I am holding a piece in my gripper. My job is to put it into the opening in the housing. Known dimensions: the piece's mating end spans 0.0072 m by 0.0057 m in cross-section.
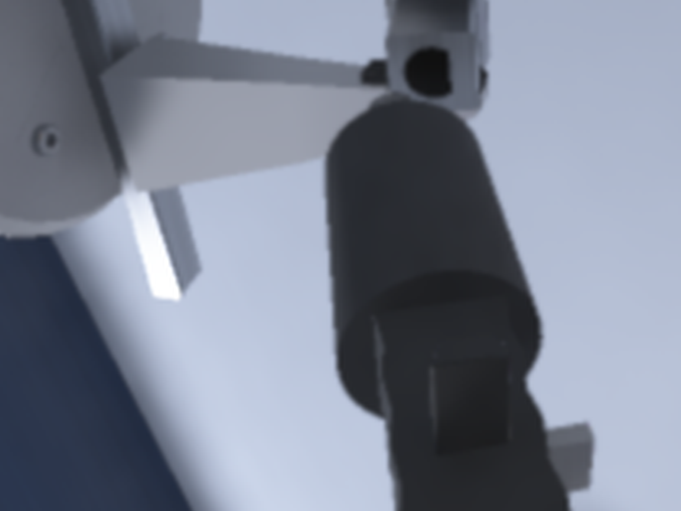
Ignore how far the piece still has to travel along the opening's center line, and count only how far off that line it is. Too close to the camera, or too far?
Too far.
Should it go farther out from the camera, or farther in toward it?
Farther in toward the camera, 1 mm.
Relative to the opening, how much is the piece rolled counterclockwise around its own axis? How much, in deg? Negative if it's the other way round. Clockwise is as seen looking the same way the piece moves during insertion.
-3
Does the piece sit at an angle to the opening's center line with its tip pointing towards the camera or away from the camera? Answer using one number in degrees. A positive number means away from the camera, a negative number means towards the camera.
3
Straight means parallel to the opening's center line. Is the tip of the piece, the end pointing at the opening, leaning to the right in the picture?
No
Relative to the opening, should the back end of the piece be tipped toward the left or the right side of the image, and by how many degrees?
Toward the left side, 11 degrees
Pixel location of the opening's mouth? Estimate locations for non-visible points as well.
[432, 73]
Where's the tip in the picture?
[394, 115]
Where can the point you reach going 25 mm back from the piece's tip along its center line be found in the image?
[418, 235]
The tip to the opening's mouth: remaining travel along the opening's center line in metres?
0.011 m
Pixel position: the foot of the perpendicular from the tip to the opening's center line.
[428, 113]
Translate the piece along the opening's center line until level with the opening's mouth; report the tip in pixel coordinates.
[401, 75]
